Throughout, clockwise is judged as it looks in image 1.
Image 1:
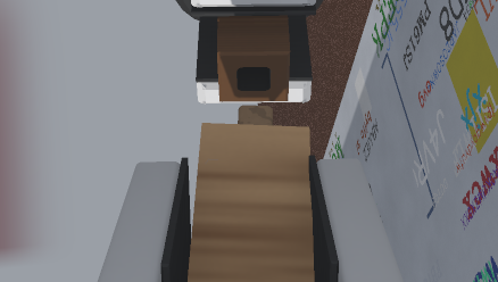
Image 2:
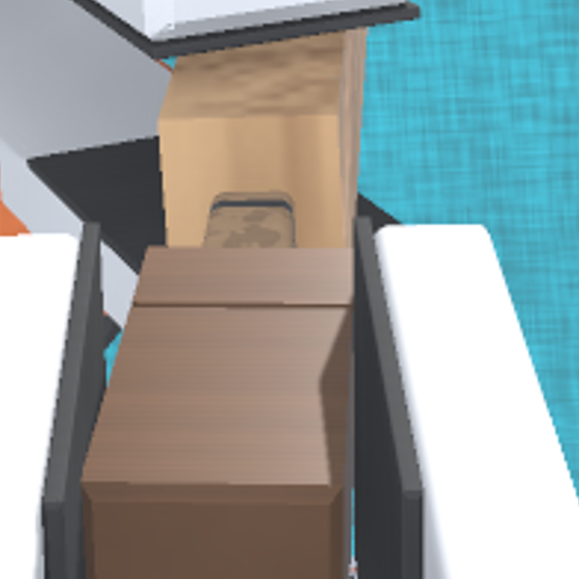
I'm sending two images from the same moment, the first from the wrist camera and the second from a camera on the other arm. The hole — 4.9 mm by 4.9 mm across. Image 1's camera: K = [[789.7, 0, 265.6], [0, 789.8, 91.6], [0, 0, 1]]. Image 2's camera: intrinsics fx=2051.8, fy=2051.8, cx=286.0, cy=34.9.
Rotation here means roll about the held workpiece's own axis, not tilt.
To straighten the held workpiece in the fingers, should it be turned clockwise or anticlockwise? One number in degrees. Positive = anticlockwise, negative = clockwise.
2
